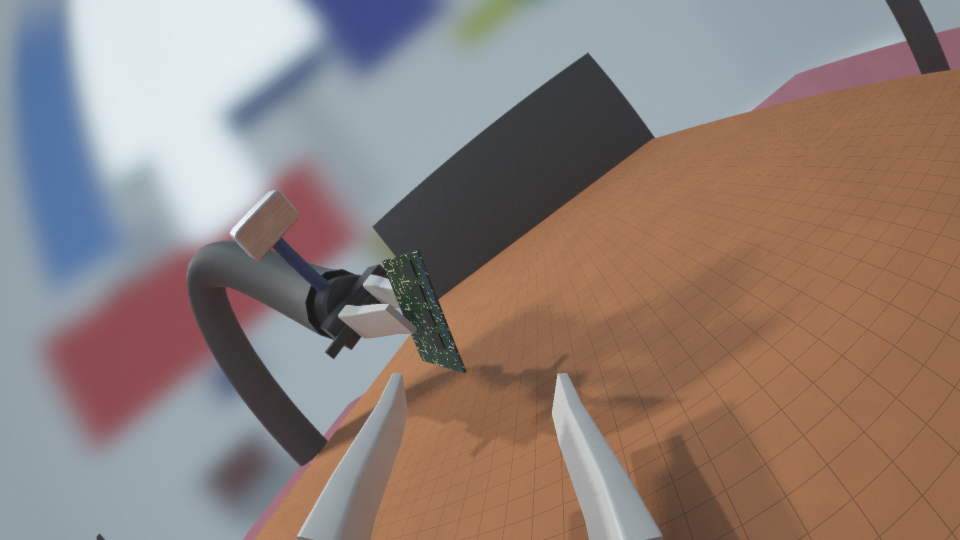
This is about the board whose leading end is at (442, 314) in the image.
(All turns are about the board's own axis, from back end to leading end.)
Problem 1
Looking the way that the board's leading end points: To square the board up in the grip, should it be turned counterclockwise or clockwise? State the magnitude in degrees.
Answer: Clockwise, 27 deg
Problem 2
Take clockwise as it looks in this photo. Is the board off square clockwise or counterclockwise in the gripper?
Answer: Clockwise
